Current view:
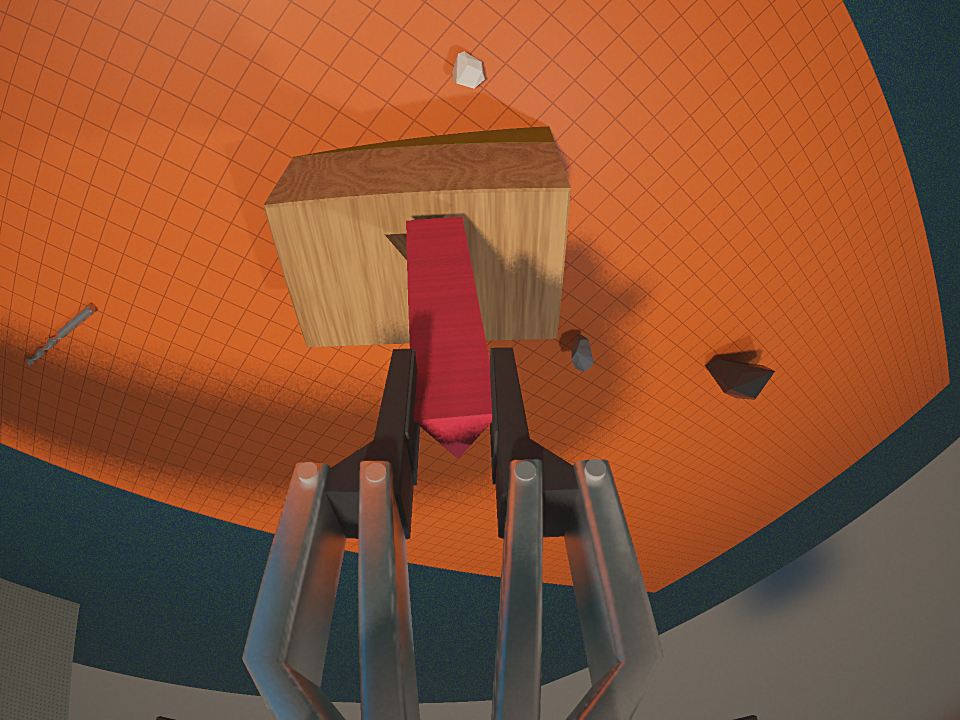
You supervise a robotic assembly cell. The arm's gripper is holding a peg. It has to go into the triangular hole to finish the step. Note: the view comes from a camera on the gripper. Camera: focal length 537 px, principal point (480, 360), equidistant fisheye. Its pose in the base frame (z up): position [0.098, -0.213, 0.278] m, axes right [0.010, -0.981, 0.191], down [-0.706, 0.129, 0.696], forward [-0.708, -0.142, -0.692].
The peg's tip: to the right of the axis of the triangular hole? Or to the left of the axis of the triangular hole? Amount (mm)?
right, 8 mm
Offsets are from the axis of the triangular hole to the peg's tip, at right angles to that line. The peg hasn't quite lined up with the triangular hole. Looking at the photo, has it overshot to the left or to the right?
It has overshot to the right.
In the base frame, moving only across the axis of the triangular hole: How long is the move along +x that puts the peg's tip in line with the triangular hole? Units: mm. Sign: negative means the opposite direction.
-11
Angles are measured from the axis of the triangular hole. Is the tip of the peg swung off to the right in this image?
No.
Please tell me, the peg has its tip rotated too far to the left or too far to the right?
Too far to the left.
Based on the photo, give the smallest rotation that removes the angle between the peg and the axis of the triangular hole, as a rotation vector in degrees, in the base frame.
[-6, 0, 0]
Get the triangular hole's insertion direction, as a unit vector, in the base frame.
[0.01, -0.17, -0.99]
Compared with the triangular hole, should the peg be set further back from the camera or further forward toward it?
Further back
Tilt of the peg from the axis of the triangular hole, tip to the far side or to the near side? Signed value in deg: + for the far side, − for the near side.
1
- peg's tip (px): (434, 231)
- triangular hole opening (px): (412, 246)
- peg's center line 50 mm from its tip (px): (443, 312)
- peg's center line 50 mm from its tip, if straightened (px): (428, 313)
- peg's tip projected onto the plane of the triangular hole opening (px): (435, 222)
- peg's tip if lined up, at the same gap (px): (411, 255)
